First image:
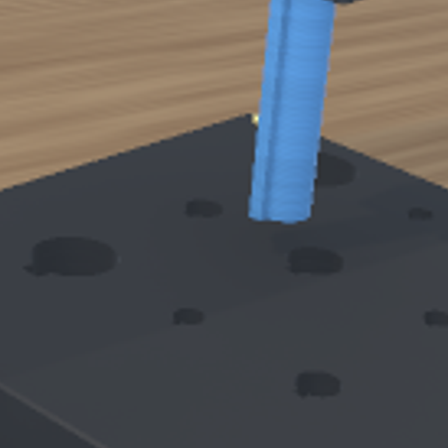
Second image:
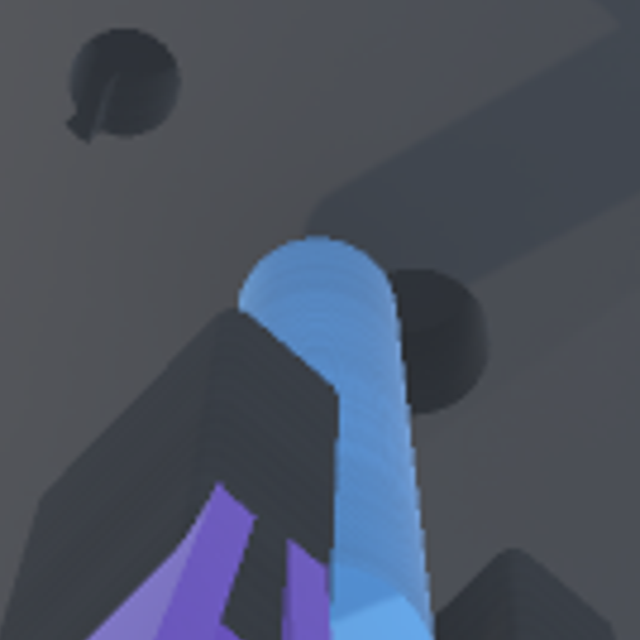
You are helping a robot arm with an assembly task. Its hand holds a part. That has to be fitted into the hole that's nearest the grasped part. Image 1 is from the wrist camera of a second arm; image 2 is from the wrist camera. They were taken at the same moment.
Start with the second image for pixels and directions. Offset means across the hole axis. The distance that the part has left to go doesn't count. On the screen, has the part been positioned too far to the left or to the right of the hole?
It has been positioned too far to the left.

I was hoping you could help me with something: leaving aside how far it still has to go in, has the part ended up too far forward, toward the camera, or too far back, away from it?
forward

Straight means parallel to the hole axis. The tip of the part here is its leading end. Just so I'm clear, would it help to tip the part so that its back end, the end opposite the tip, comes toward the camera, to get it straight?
No

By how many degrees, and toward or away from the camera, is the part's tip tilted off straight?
4 degrees, away from the camera.
